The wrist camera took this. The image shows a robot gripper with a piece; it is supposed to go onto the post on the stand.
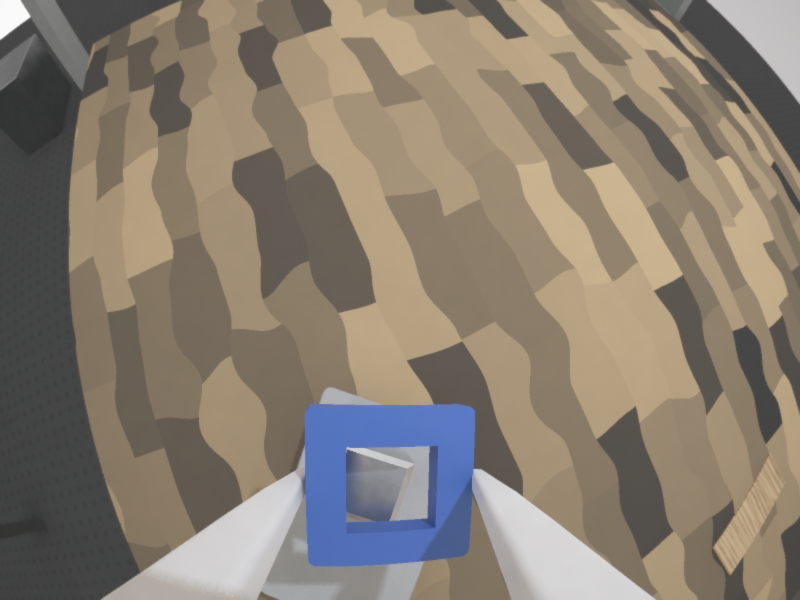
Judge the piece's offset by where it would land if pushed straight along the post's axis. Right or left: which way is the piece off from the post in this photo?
It's off to the right.

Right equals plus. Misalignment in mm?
6 mm

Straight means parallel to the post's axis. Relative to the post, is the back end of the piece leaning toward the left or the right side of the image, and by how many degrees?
Toward the right side, 9 degrees

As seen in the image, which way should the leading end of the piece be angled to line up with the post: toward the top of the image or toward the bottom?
bottom

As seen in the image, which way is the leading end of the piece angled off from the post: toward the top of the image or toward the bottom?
top

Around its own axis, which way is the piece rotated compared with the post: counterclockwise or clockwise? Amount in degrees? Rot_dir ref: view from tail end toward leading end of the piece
Counterclockwise, 18°

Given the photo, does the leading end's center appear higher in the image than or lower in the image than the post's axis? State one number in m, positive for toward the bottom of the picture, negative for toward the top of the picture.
-0.003
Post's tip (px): (367, 488)
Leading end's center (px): (387, 482)
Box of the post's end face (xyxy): [328, 449, 407, 525]
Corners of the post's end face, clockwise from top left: (347, 449), (407, 468), (388, 525), (328, 505)
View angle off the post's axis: 11°
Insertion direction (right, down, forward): [-0.05, 0.29, 0.96]
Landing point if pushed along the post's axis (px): (386, 478)
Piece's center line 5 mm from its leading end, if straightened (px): (387, 485)
